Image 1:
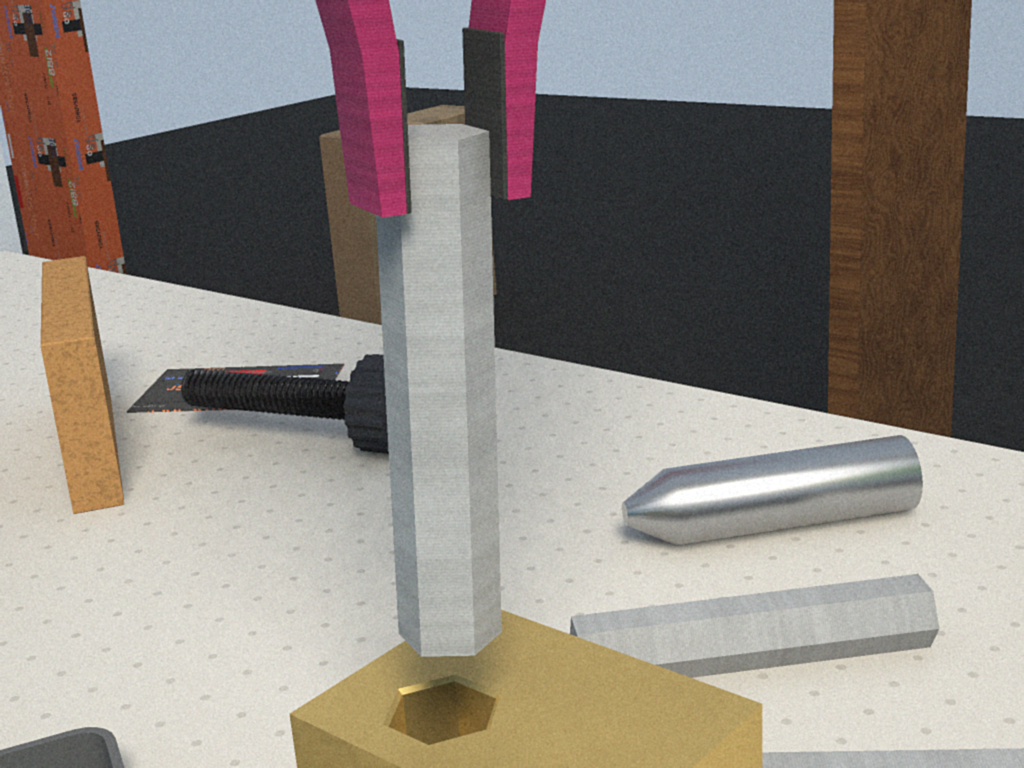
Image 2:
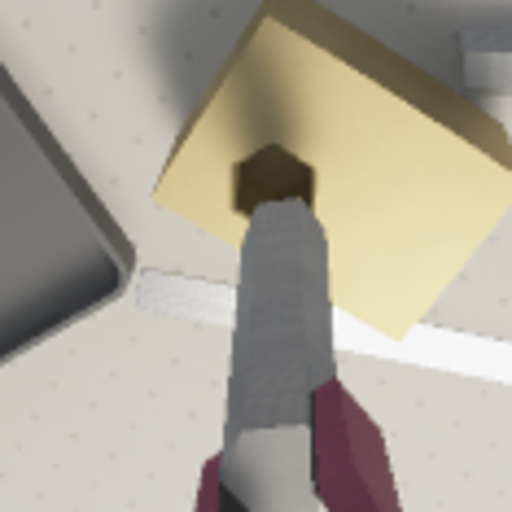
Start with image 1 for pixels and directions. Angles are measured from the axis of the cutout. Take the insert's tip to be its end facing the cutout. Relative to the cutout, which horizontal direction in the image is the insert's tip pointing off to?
Left
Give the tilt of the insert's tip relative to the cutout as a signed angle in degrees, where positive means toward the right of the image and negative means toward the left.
-3°
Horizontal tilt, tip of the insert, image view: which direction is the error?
Left
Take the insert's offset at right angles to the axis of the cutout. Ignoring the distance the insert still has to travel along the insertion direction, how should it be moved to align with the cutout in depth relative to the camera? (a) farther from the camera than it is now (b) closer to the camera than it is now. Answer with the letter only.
a
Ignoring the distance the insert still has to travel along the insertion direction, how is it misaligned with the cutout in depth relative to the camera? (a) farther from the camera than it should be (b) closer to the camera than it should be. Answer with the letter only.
b
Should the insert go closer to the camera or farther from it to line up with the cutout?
Farther
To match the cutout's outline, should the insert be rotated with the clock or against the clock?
against
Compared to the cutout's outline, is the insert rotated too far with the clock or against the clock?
with
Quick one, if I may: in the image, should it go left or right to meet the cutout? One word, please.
left
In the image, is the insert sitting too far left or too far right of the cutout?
Right
